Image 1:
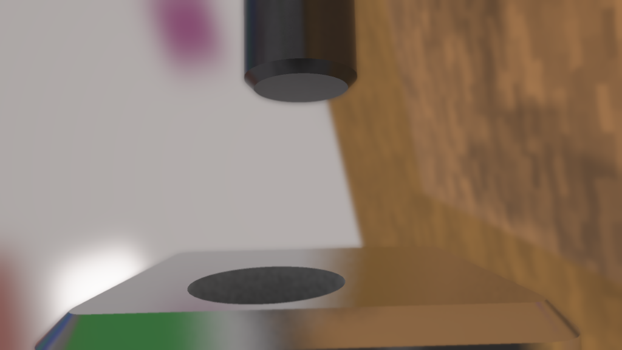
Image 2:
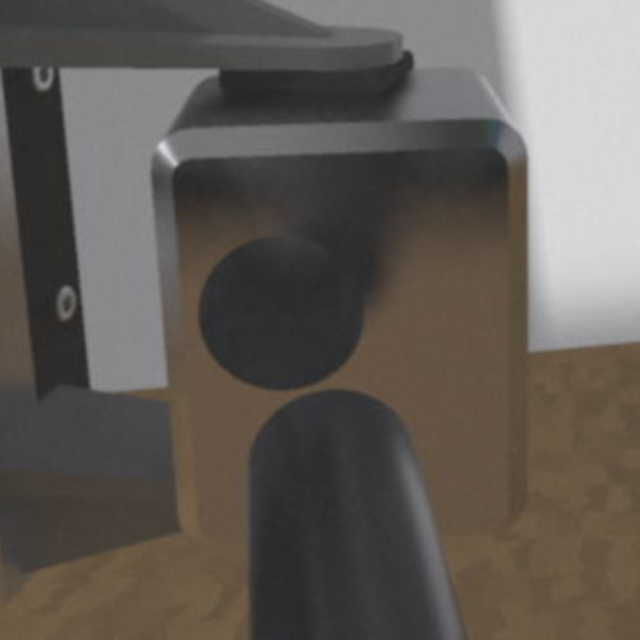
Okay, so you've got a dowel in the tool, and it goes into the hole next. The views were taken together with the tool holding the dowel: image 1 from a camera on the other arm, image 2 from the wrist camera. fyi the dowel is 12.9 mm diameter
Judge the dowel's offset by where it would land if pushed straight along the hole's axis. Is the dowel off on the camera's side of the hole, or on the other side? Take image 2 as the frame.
the other side
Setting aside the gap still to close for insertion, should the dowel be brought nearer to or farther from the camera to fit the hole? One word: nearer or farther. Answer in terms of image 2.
nearer
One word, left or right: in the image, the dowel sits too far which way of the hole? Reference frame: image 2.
right
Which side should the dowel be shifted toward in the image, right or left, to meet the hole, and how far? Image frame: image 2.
Left, 5.0 mm
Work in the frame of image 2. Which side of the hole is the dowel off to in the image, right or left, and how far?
Right, 5.0 mm
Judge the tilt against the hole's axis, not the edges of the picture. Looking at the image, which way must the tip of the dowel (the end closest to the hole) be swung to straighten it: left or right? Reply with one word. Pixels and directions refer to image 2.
right
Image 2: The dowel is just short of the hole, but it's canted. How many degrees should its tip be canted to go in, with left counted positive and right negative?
-5°
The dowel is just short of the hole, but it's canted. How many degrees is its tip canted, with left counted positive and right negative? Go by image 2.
+5°
